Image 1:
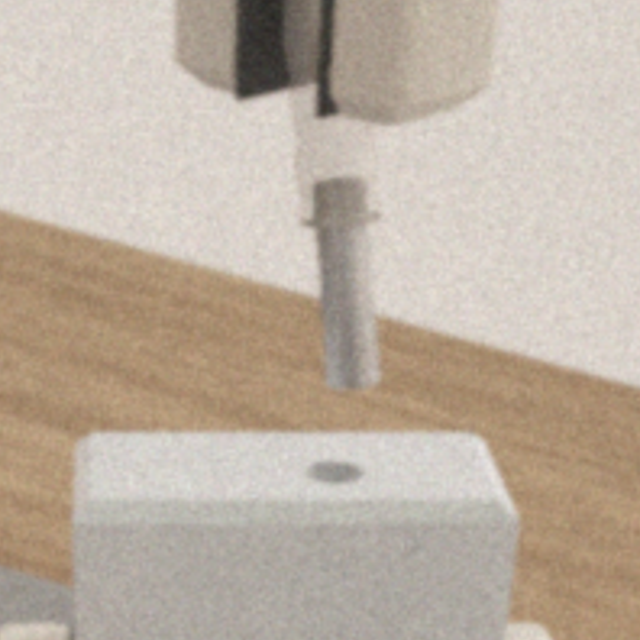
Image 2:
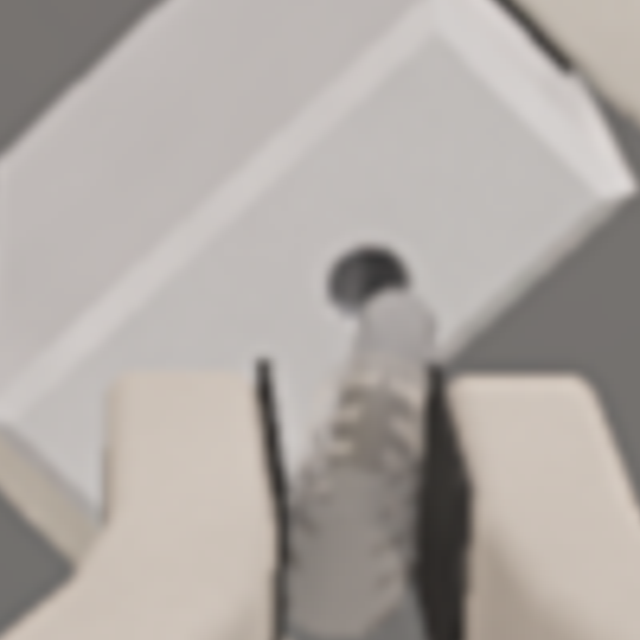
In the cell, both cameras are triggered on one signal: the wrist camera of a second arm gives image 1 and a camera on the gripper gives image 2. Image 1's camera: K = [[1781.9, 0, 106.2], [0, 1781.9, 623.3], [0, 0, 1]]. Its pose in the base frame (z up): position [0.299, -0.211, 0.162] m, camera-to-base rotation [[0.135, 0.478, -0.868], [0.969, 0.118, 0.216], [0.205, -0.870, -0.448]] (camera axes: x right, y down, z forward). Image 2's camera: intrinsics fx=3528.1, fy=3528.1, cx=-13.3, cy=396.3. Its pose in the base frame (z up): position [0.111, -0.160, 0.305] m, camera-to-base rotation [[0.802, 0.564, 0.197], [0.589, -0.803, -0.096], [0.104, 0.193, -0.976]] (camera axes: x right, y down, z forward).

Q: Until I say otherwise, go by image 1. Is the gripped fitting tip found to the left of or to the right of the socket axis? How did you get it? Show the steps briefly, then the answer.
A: Leading end at [353, 383], socket at [334, 472]
Gap along the axis ≈ 8.1 mm
Pushed straight in, it lands at [347, 473]
Its miss has a component of 12.8 px to the right
Scale that way ≈ 11.93 px/mm
Offset = 12.8 / 11.93 = 1.1 mm
So: right
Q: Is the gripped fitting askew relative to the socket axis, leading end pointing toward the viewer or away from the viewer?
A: toward
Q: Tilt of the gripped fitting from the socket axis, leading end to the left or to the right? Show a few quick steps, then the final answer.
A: Leading end at [353, 383]
20 mm back along its center line: [335, 134]
If it were straight, that would be at [369, 138]
The difference has a component of 34.6 px to the left
At about 13.03 px/mm, that's 34.6 / 13.03 = 2.7 mm
Its rear end leans asin(2.7 / 20) = 8° that way, so its leading end points to the right
So: right
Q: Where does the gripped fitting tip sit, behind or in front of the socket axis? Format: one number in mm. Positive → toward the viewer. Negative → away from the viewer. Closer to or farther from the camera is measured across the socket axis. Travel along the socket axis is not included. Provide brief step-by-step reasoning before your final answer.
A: Image 1: leading end at [353, 383], socket at [334, 472]
Image 2: leading end at [398, 325], socket at [368, 286]
Let g be the gap along the axis, d the offset away from image 1's camera, and s the offset to the right in image 1
s ≈ 1.1 mm
In image 1 it looks 7.3 mm out along the axis: 0.91 g + 0.4 d = 7.3
In image 2 it looks 2.5 mm out along the axis: 0.34 g - 0.87 d - 0.36 s = 2.5
Solving: g = 8.1 mm, d = -0.2 mm
So: 0.2
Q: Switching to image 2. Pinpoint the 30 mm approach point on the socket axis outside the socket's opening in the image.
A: [416, 486]
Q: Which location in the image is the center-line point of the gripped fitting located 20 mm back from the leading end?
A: [365, 460]
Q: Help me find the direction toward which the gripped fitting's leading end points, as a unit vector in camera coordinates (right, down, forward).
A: [0.19, -0.35, 0.92]
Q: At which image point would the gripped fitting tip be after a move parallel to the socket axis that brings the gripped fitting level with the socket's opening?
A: [386, 277]
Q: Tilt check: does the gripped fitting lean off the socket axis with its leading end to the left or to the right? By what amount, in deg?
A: 9° right
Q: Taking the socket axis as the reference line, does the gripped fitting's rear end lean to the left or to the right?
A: left
